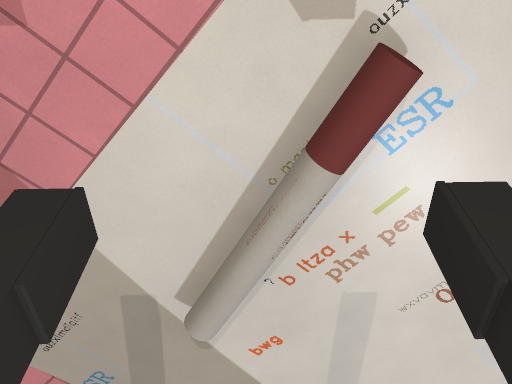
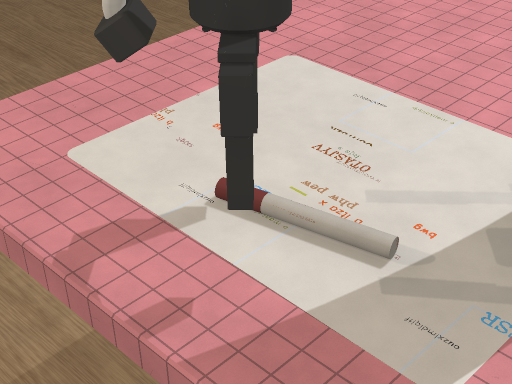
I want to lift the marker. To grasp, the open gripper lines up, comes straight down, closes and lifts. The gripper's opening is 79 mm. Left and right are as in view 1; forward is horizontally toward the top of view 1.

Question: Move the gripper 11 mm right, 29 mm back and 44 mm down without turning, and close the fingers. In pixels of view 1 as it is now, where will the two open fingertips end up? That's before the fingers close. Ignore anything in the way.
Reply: [179, 202] and [401, 199]

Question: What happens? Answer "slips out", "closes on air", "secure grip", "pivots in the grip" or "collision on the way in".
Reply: slips out

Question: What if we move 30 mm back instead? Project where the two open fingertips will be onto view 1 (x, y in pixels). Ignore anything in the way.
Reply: [114, 300] and [404, 296]

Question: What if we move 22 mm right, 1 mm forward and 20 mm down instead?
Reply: [196, 166] and [486, 161]
